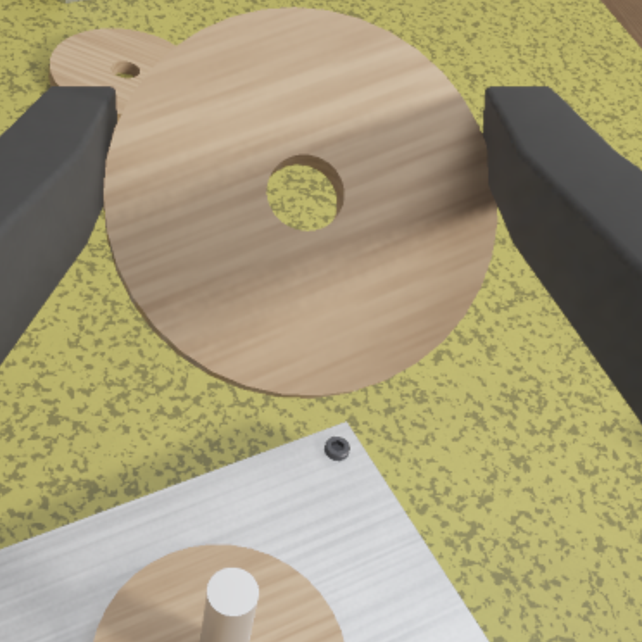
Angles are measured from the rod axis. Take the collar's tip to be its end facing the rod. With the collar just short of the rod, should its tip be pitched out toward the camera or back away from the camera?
Out toward the camera
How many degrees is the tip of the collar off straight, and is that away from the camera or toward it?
33°, away from the camera
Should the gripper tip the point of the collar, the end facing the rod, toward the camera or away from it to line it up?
Toward the camera
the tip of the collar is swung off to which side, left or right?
left
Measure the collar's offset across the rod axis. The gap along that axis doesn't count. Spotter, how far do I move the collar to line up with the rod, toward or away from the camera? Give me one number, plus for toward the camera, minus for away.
+1 mm
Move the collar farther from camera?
No
